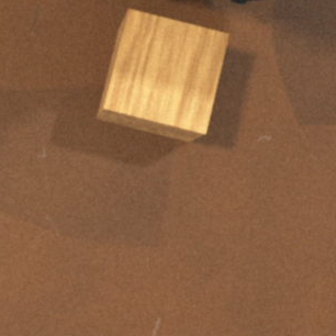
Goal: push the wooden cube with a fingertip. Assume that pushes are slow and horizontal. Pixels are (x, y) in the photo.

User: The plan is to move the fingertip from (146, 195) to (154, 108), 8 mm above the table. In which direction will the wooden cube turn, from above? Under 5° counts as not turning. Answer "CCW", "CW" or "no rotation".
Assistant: no rotation
